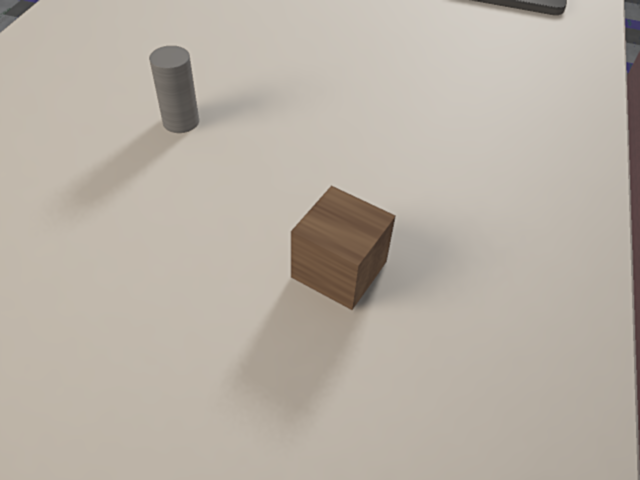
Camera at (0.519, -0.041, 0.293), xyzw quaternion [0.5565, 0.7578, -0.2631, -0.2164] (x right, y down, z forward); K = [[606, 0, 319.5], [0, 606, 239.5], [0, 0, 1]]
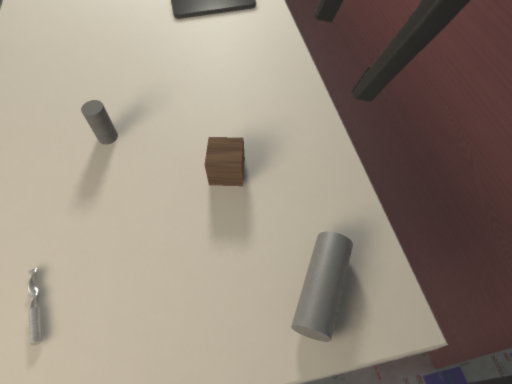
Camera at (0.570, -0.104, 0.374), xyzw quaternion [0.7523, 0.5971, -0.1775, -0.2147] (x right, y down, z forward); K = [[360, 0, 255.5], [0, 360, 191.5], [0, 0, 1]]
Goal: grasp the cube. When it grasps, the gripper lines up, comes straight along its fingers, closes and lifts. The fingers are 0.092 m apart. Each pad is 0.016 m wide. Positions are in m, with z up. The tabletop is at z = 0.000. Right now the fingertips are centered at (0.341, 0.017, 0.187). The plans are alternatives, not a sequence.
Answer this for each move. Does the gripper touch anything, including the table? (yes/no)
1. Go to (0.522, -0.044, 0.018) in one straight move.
yes
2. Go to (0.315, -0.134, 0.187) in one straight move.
no
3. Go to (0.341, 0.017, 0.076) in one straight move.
no
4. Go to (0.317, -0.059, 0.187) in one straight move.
no
